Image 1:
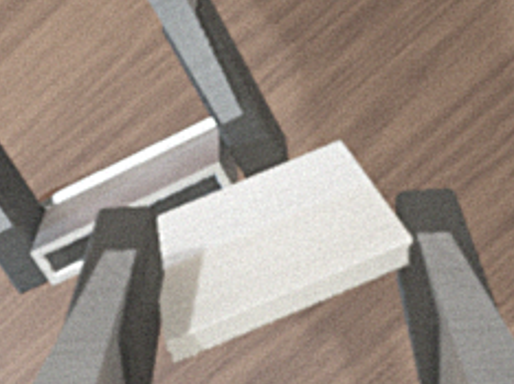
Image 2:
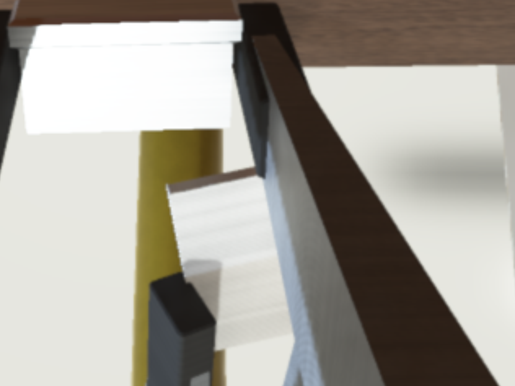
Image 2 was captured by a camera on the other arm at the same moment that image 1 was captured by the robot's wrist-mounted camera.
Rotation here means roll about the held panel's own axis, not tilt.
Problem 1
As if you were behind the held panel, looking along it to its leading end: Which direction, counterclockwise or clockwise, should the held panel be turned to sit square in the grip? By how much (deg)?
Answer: clockwise, 18 degrees
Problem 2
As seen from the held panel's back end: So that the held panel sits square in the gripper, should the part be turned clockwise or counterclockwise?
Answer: clockwise
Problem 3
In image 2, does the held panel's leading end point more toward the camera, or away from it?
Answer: toward
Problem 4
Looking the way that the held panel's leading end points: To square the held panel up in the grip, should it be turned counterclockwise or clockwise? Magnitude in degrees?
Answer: clockwise, 18 degrees
